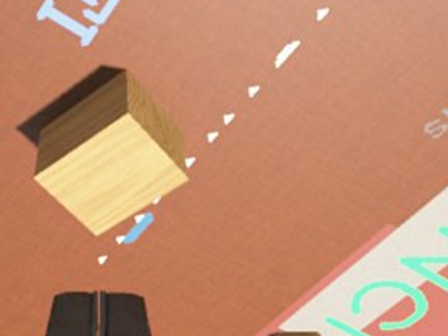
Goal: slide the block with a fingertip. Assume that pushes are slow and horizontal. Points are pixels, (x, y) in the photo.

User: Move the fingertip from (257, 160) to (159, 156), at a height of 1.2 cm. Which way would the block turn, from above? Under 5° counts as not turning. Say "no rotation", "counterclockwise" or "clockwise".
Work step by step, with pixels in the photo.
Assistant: In the photo, it goes mostly left.
The center of mass is at (111, 153).
The push's line passes through the center of mass.
Pushing left, through the center of mass, slides it with almost no turn.
Answer: no rotation
